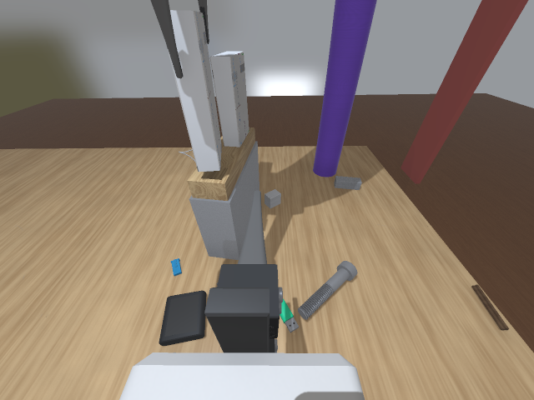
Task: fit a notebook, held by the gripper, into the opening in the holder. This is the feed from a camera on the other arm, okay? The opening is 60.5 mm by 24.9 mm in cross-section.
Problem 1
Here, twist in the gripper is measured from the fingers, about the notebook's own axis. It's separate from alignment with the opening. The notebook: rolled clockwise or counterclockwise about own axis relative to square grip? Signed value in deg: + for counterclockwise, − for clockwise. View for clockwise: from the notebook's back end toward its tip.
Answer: 16
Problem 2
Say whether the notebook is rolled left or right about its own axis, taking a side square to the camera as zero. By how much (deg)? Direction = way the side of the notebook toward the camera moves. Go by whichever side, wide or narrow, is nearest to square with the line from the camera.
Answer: left, 9 deg
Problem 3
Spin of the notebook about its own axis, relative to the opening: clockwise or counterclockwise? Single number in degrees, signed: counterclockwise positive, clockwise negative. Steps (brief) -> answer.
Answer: Across its tip, its midline runs from (201, 158) to (220, 157)
Matched to the opening, that would run from (201, 156) to (220, 158)
So it's rolled about 17° counterclockwise
Answer: 17
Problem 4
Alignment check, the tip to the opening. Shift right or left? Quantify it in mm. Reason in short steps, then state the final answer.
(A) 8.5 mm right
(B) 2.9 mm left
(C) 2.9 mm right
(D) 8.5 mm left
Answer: Tip at (211, 157), opening at (219, 165)
Gap along the axis ≈ 12.3 mm
Pushed straight in, it lands at (212, 166)
Its miss has a component of 7.0 px left
Scale that way ≈ 0.82 px/mm
Offset = 7.0 / 0.82 = 8.5 mm
Answer: A
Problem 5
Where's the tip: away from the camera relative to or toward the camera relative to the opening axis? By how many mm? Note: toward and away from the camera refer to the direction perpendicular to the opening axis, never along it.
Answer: Can't tell exactly from this view: probably between 9.0 mm toward and 2.0 mm away. A closer look or another angle would help.
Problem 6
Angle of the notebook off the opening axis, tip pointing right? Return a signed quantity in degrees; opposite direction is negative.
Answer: -1
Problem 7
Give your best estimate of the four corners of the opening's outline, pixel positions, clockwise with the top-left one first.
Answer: (218, 153), (235, 154), (221, 179), (200, 178)
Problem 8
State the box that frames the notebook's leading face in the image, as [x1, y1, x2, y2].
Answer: [198, 146, 221, 171]
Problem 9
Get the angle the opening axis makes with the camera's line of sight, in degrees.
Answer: 61 deg
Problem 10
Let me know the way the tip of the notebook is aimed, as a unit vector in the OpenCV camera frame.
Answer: [-0.01, 0.73, 0.68]
